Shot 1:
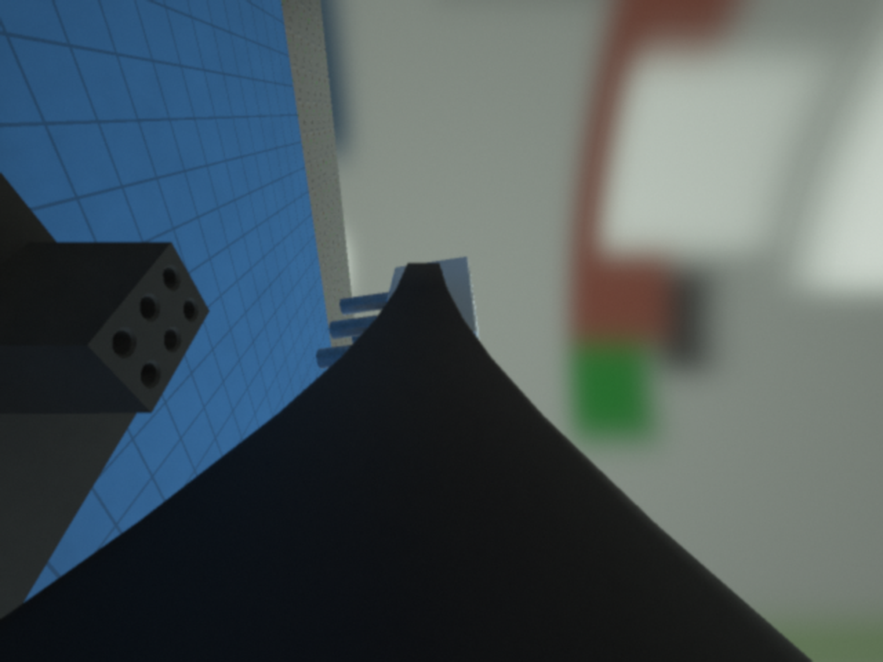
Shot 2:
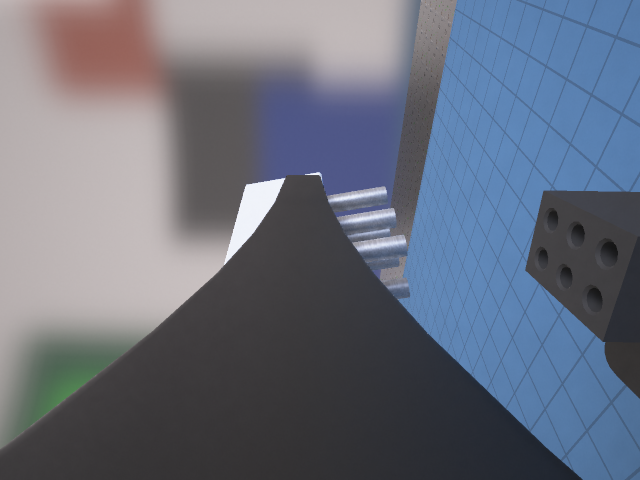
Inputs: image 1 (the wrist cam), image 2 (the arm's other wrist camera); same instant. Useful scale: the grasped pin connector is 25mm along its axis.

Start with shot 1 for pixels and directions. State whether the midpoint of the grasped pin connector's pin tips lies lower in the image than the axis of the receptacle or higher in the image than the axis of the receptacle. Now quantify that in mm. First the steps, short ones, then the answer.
Leading end at (339, 348), receptacle at (162, 324)
Gap along the axis ≈ 31.0 mm
Pushed straight in, it lands at (166, 348)
Its miss has a component of 24.6 px toward the bottom of the picture
Scale that way ≈ 5.62 px/mm
Offset = 24.6 / 5.62 = 4.4 mm
So: 4.4 mm lower
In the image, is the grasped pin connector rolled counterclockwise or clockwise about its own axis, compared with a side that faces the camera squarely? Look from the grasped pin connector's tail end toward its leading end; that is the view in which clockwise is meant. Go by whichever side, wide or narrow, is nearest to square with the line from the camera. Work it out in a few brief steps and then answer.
Across its leading end, its midline runs from (330, 325) to (347, 369)
Square to the camera, that would run from (336, 320) to (343, 376)
So it's rolled about 35° counterclockwise
So: Counterclockwise
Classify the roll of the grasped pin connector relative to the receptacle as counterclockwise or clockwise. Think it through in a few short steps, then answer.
Across its leading end, its midline runs from (330, 325) to (347, 369)
Matched to the receptacle, that would run from (329, 329) to (348, 365)
So it's rolled about 12° clockwise
So: Clockwise
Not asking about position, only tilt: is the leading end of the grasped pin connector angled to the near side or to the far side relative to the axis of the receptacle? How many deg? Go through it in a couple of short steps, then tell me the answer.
If it were straight, the grasped pin connector would be seen about 77° from end-on
It's seen about 69° from end-on
Its tail end leans 77 - 69 = 8° to the near side, so its leading end points to the far side
So: 8° to the far side
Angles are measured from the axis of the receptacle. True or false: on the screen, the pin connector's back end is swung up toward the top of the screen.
True
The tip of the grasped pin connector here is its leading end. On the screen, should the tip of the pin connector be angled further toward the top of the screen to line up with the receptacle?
Yes
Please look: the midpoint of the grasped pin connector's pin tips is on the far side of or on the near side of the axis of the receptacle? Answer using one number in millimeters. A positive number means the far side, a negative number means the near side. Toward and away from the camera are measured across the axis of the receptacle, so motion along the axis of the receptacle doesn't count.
1.2
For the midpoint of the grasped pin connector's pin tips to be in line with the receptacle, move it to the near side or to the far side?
Near side
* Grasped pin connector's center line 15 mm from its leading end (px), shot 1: (420, 337)
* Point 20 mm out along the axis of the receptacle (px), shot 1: (276, 324)
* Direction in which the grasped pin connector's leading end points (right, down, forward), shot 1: [-0.98, 0.13, 0.12]
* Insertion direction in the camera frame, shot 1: [-1.00, 0.00, -0.02]
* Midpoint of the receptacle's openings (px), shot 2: (569, 256)
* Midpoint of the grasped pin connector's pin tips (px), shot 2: (396, 238)
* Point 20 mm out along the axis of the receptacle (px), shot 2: (454, 254)
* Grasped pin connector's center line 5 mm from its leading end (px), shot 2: (366, 242)
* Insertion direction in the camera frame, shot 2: [1.00, 0.02, -0.01]
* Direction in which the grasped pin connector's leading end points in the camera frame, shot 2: [0.98, -0.16, -0.08]
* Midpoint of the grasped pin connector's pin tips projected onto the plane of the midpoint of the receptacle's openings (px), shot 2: (583, 241)
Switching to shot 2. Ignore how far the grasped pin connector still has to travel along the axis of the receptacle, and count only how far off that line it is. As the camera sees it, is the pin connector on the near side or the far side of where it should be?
the near side
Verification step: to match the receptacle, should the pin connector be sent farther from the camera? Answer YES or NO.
YES
